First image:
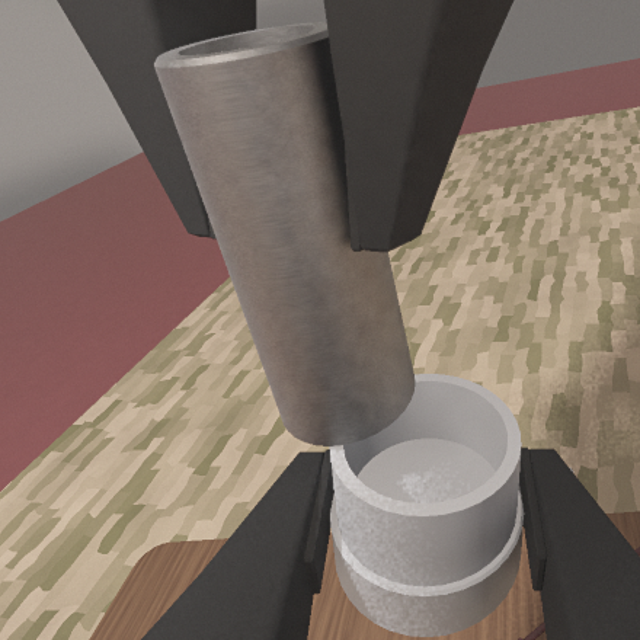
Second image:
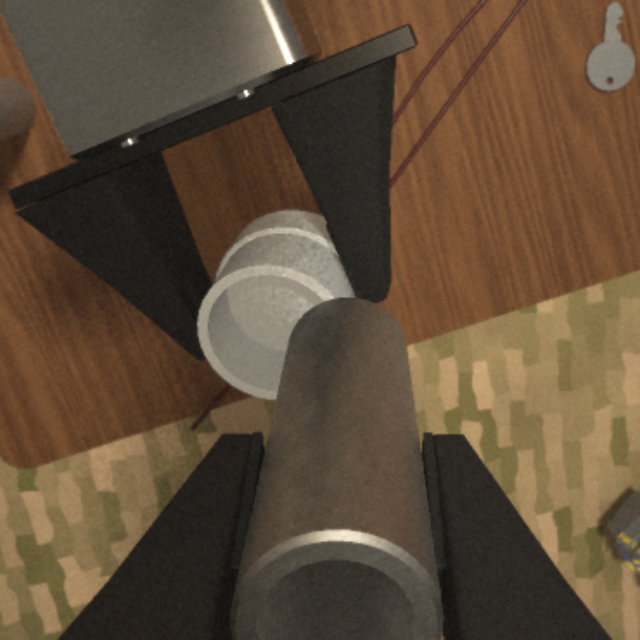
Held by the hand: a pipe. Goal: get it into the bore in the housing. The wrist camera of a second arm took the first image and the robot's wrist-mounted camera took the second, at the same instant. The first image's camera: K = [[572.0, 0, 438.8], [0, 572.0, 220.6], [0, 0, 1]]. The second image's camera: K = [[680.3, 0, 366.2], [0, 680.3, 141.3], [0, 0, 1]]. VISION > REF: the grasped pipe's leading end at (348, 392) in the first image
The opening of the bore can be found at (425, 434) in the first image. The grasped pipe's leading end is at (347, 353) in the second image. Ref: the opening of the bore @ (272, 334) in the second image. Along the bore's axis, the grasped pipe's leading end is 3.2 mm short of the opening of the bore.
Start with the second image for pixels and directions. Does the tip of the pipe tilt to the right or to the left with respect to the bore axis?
left
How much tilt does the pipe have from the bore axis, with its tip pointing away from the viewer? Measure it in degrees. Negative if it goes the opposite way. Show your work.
Tip at (347, 353)
50 mm back along its center line: (341, 496)
If it were straight, that would be at (312, 519)
The difference has a component of 28.4 px toward the viewer
At about 4.46 px/mm, that's 28.4 / 4.46 = 6.4 mm
Its back end leans asin(6.4 / 50) = 7° that way, so its tip points away from the viewer
So: 7
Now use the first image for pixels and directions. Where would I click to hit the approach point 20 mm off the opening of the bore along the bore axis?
(423, 354)
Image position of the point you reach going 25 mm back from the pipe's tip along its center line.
(321, 298)
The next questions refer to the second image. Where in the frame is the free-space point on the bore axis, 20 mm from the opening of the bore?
(252, 384)
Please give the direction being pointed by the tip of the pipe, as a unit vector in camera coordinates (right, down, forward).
[-0.01, -0.20, 0.98]
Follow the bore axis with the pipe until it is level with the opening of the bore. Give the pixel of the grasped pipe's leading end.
(348, 346)
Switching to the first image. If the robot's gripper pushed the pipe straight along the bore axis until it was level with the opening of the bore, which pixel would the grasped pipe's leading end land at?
(349, 403)
